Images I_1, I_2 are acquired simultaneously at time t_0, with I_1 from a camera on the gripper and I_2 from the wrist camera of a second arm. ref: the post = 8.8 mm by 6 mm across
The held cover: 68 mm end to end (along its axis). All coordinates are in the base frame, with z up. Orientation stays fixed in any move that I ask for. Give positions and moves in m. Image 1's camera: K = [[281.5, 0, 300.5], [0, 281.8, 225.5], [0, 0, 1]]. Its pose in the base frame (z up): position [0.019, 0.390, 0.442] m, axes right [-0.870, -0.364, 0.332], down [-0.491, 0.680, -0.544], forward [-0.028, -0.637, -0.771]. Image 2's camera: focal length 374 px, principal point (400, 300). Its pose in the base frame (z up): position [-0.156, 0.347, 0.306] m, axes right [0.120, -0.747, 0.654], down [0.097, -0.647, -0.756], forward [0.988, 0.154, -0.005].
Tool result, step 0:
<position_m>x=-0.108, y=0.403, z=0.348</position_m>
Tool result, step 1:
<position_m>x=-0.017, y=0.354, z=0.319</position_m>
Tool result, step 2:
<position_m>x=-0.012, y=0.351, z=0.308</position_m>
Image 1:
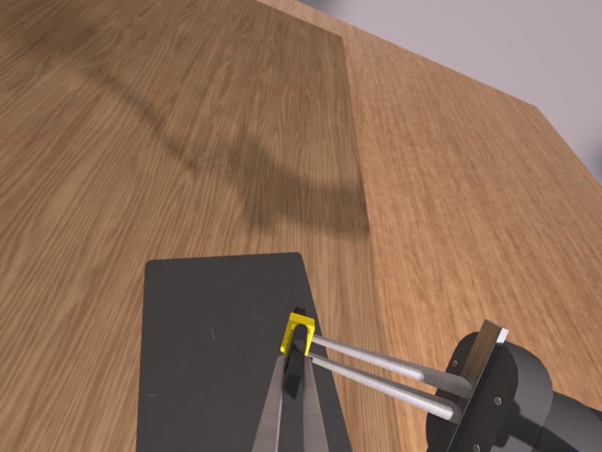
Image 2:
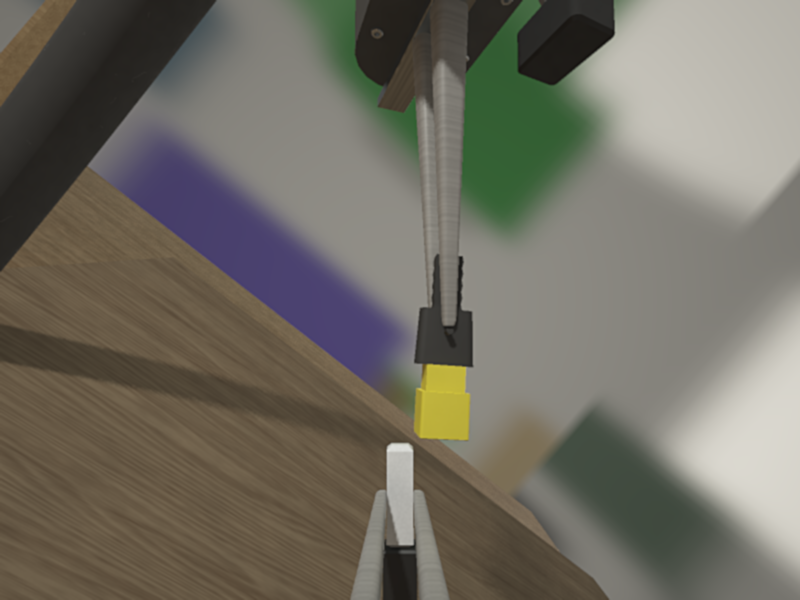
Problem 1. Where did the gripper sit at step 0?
x=-0.108, y=0.403, z=0.348
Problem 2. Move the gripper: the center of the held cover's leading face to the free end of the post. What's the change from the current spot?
x=-0.008, y=0.009, z=-0.010
